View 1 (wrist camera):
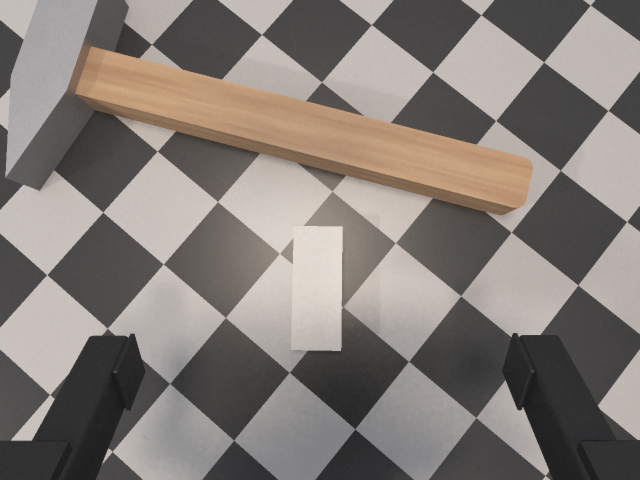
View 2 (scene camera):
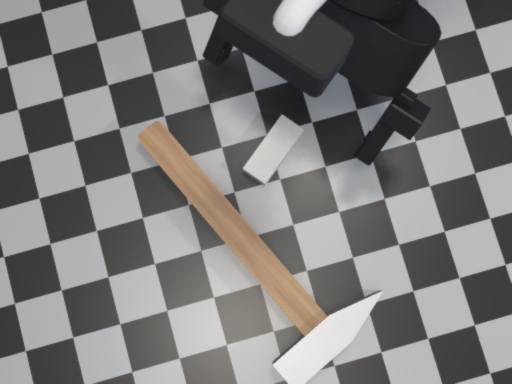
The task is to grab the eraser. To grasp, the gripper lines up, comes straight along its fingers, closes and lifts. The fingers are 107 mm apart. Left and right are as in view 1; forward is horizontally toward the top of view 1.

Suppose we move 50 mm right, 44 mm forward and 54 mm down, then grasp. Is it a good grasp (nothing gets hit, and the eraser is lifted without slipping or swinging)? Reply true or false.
false

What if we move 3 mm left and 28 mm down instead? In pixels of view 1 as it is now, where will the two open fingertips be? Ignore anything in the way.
(160, 344) and (467, 343)

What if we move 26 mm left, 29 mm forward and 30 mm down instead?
(102, 261) and (400, 260)

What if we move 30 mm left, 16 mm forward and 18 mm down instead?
(72, 298) and (393, 297)
